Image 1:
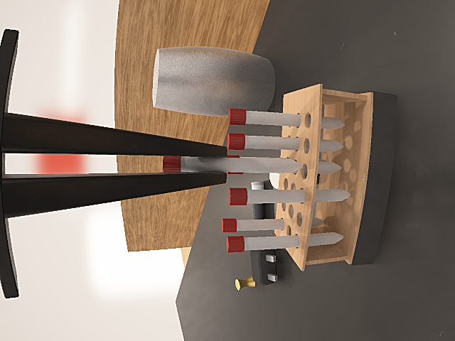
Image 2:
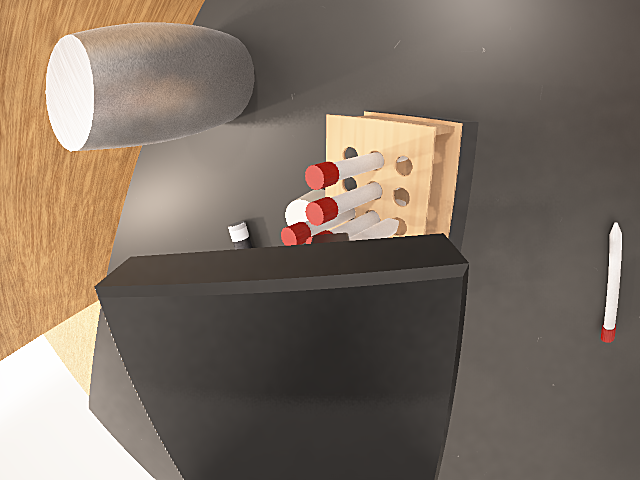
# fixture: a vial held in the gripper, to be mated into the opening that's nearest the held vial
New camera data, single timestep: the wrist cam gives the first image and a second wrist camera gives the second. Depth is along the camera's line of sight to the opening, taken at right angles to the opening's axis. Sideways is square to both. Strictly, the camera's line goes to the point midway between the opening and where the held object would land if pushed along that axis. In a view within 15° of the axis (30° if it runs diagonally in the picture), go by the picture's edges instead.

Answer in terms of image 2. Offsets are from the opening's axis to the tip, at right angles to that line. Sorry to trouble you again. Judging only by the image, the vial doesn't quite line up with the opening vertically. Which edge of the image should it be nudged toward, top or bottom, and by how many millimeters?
Bottom, 2.3 mm
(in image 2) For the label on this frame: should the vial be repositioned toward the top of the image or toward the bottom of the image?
Bottom
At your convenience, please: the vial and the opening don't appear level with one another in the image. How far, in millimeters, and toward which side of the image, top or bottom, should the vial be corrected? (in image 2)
Toward the bottom, 2.3 mm
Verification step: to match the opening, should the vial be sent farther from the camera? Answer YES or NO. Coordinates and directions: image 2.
YES
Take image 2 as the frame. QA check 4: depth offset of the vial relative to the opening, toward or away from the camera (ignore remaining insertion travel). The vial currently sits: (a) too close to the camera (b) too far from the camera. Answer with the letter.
a
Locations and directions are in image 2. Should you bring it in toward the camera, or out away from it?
Out away from it
